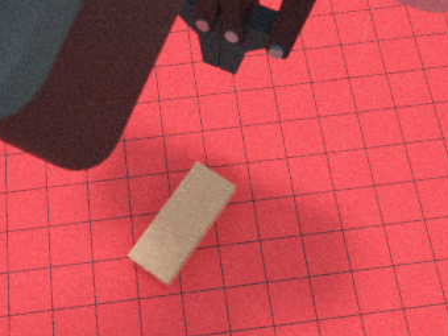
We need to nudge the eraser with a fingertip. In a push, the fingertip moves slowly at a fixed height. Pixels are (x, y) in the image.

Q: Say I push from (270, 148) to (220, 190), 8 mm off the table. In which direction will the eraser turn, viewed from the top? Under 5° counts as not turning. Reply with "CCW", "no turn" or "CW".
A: no turn
